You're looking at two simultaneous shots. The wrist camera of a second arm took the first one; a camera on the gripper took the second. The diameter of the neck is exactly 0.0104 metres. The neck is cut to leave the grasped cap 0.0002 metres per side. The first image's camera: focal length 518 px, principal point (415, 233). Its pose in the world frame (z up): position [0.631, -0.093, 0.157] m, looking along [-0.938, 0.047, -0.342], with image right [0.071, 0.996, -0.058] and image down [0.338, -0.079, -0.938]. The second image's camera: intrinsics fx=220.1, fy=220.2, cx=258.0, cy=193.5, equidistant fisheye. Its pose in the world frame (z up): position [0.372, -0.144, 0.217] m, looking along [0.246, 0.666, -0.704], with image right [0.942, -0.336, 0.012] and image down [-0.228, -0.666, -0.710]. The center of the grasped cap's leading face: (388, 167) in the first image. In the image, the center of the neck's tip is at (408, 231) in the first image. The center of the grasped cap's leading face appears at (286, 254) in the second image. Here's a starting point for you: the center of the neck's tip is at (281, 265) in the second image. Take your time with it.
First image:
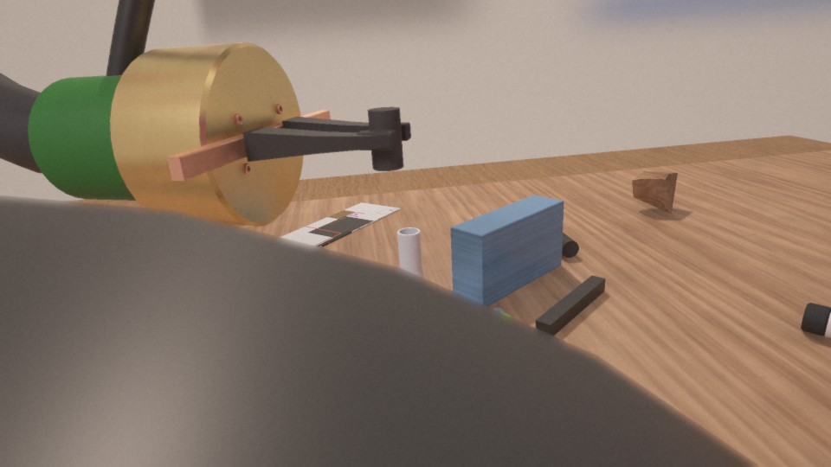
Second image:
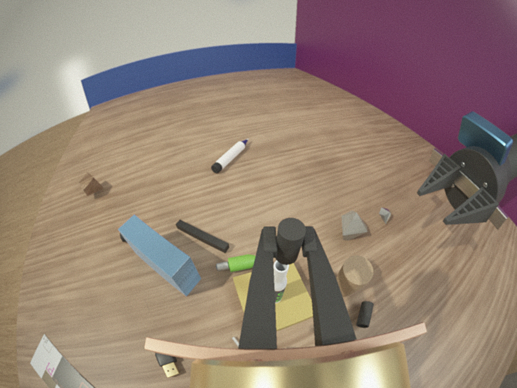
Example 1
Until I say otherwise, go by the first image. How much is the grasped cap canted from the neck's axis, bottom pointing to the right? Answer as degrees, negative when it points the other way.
0
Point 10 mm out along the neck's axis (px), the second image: (282, 258)
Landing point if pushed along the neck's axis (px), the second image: (281, 275)
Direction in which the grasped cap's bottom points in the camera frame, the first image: [0.06, 0.94, 0.34]
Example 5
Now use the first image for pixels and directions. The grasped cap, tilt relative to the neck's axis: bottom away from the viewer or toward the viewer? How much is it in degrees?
0 degrees
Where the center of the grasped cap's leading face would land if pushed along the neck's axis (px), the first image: (393, 230)
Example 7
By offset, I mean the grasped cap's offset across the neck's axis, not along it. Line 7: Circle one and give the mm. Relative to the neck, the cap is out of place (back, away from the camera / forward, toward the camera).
Back, away from the camera, 2.9 mm
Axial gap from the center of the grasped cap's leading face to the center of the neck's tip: 28.9 mm
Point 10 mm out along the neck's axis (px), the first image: (407, 210)
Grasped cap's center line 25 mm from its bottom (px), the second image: (291, 228)
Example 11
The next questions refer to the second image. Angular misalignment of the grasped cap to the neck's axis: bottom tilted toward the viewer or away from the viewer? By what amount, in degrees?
0 degrees
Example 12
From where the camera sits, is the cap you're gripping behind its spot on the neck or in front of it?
In front
